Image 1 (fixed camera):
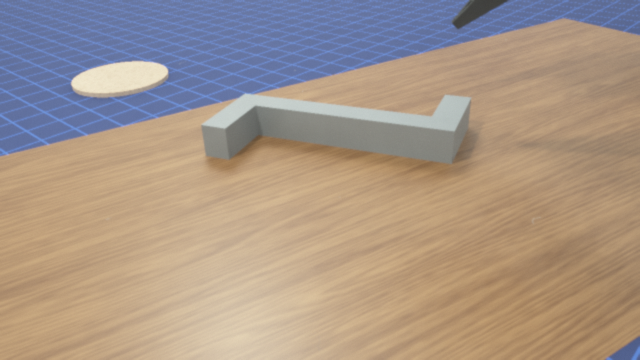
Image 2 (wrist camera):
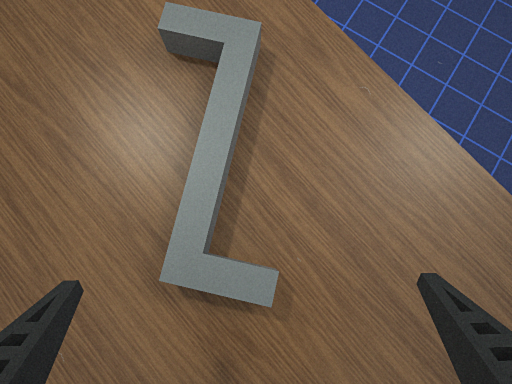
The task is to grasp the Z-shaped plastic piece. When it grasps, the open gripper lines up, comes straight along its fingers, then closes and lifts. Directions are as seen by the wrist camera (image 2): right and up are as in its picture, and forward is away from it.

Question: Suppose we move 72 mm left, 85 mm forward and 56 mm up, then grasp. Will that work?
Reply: No

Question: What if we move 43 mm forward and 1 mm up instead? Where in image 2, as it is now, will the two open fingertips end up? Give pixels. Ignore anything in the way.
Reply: [134, 254] and [369, 250]
